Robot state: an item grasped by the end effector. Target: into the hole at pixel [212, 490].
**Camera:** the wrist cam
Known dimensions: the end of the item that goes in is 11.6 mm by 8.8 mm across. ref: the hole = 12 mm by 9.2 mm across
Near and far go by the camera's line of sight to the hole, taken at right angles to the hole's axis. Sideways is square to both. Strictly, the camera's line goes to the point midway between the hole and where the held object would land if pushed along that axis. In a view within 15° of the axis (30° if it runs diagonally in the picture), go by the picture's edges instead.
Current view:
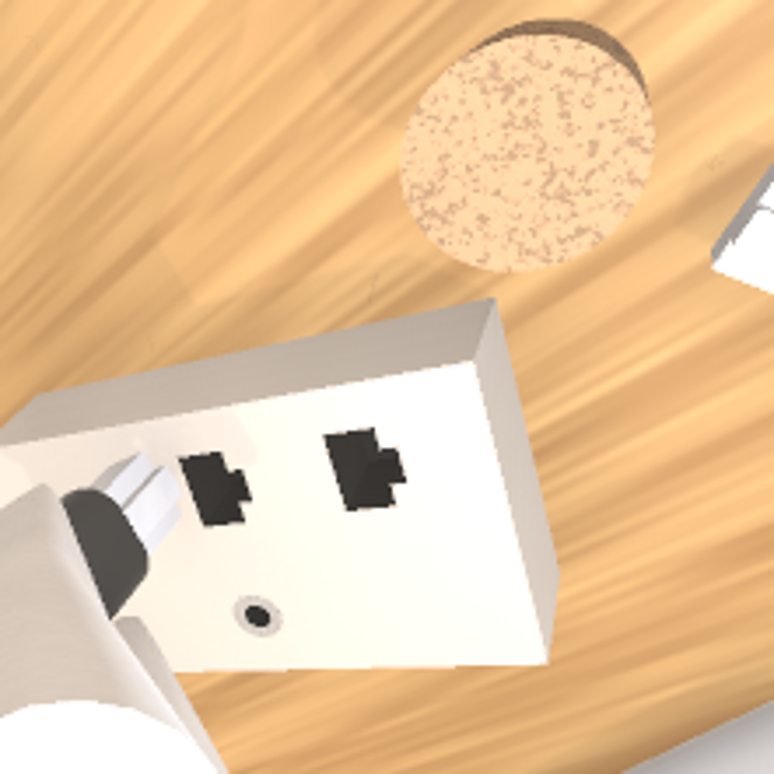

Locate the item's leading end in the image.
x=146, y=489
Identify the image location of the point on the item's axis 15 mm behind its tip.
x=103, y=537
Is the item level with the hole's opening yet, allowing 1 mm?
yes
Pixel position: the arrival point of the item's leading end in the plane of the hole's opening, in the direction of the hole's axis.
x=147, y=488
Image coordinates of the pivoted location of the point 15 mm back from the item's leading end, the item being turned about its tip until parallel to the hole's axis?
x=106, y=541
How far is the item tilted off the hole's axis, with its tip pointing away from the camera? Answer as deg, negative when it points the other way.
1.0
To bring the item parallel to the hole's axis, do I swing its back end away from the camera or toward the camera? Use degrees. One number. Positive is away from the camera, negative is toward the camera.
1.0
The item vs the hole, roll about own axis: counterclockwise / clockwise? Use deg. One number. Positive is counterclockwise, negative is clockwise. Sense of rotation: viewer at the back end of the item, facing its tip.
13.3
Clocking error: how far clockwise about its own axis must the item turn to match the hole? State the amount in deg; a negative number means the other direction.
13.3
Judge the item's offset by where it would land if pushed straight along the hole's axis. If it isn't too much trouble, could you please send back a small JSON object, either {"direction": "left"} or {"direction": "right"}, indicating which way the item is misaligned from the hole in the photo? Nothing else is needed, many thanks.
{"direction": "left"}
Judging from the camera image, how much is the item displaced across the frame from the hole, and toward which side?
7.9 mm toward the left
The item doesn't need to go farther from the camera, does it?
No, it doesn't.
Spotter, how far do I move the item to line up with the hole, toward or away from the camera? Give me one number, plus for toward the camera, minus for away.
+6.7 mm
